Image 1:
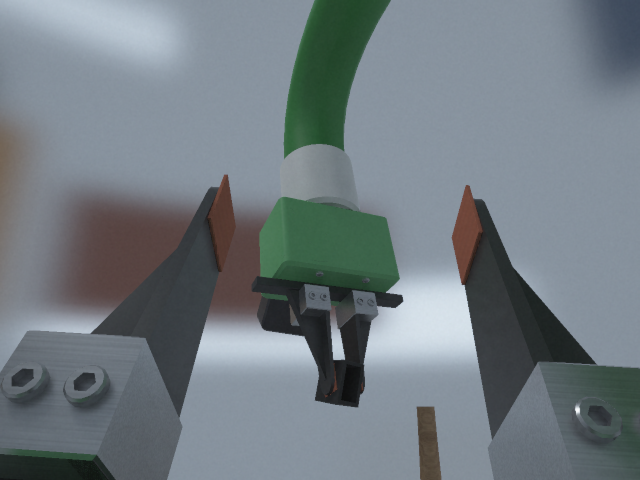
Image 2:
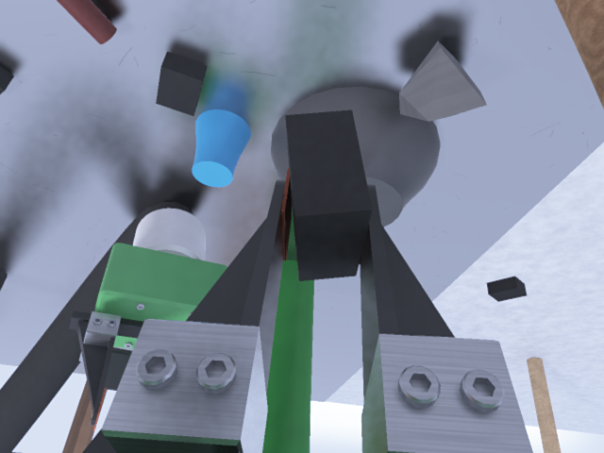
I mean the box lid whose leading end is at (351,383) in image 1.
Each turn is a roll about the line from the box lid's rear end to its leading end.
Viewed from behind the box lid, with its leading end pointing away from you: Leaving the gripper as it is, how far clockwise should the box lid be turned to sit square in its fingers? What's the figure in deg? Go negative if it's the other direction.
9

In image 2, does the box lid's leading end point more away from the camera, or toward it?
Away
